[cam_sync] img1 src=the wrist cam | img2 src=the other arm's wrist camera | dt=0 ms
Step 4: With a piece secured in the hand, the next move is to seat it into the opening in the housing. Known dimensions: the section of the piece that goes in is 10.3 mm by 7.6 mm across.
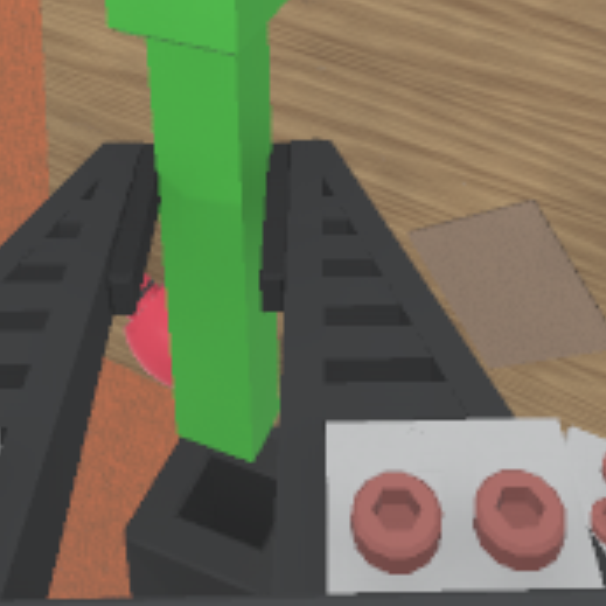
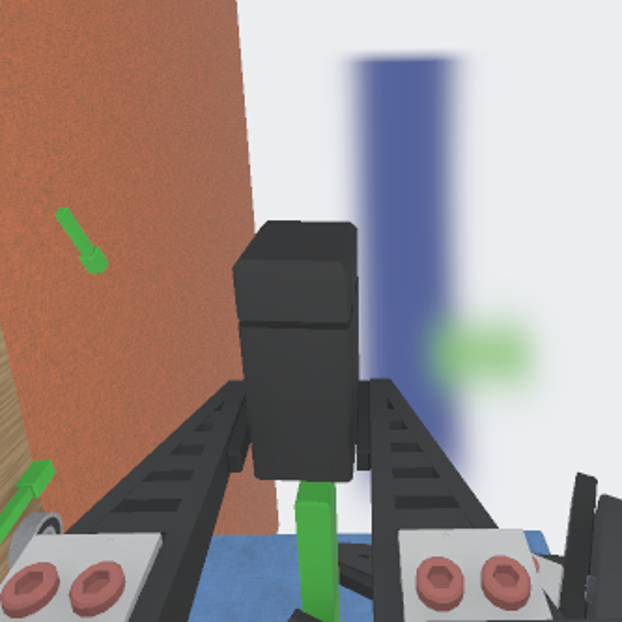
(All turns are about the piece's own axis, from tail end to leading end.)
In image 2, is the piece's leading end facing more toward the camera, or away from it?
toward
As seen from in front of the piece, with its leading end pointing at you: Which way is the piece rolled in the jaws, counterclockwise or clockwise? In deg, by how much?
counterclockwise, 23°
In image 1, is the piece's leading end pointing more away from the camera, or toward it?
away
